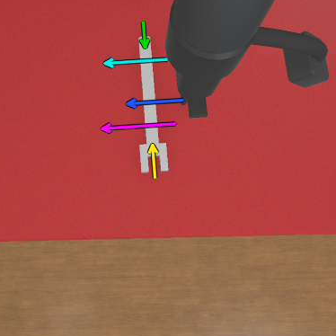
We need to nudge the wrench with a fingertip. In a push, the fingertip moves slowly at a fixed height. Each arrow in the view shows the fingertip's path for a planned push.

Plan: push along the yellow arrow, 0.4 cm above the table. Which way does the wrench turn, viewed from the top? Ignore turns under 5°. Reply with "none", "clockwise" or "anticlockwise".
none
